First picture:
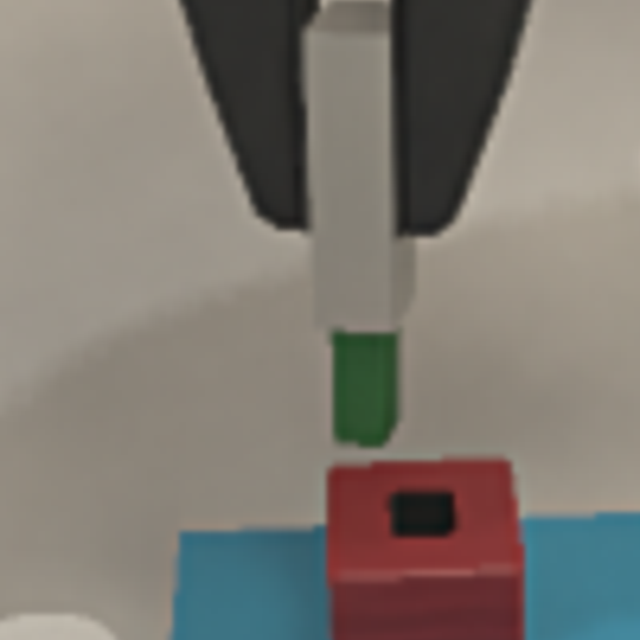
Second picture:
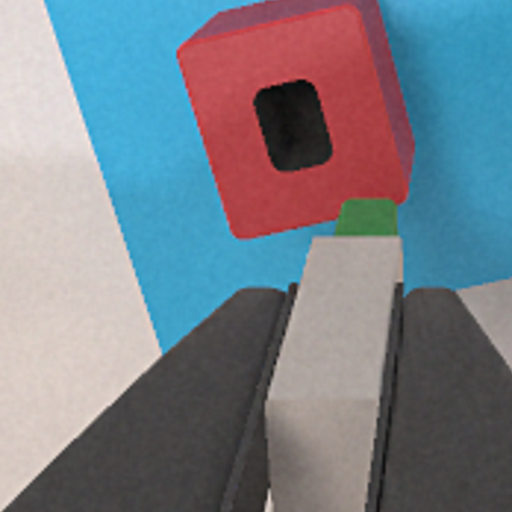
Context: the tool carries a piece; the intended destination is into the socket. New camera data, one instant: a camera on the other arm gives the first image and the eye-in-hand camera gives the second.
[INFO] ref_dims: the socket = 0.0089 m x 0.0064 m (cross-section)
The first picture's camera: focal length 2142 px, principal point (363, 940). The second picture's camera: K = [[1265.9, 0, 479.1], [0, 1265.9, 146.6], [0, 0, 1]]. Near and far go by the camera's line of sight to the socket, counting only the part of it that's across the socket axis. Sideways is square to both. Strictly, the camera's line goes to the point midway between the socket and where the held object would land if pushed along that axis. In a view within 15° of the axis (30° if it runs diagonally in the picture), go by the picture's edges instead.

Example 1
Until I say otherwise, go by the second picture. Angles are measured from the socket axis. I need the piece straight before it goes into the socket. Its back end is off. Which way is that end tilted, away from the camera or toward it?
Away from the camera.
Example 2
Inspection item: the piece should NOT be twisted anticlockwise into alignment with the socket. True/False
False
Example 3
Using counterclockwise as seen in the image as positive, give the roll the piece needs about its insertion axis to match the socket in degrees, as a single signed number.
13
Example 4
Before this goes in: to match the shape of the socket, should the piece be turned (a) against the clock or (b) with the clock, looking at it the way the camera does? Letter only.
a
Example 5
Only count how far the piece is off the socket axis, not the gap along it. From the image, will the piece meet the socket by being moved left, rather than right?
Yes
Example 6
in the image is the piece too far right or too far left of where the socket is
too far right
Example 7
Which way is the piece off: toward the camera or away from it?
Away from the camera, 7.0 mm.
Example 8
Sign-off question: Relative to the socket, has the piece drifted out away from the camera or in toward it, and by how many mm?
Out away from the camera, 7.0 mm
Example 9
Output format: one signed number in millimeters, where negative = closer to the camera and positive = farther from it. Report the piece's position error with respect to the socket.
7.0
